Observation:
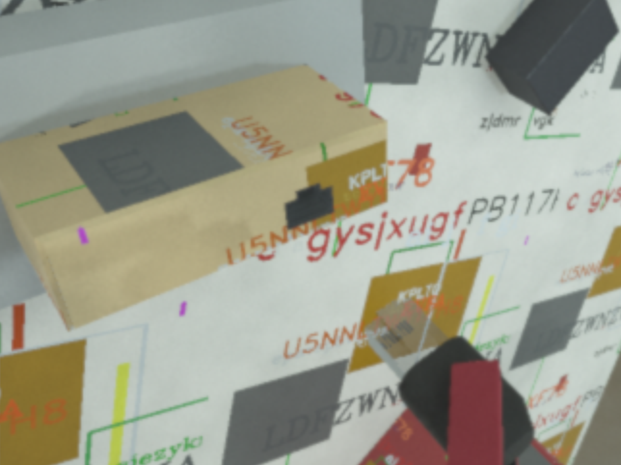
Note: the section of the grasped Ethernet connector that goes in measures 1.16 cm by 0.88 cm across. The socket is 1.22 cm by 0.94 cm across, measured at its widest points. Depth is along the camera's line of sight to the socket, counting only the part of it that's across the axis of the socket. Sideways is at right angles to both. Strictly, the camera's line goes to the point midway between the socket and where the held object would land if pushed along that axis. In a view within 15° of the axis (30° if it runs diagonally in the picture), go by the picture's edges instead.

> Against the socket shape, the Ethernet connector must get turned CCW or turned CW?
CW

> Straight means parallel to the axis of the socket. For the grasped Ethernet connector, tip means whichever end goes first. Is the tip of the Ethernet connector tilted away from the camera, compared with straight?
No
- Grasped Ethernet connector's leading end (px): (388, 319)
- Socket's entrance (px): (309, 207)
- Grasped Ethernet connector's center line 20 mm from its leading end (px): (447, 383)
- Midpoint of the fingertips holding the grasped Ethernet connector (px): (485, 400)
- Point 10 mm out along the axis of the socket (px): (330, 227)
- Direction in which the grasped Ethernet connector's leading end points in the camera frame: [-0.66, -0.57, 0.49]
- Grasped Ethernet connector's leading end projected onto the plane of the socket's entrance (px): (292, 225)
